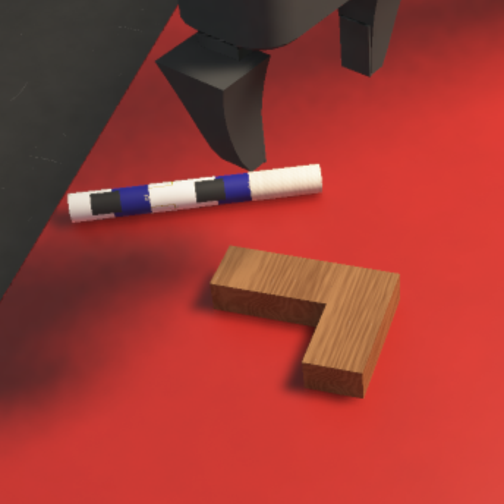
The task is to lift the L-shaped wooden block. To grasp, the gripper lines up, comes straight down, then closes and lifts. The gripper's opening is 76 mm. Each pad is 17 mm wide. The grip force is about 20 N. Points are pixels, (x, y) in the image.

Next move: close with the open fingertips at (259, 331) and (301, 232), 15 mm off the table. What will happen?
It's held firmly, and lifts cleanly.
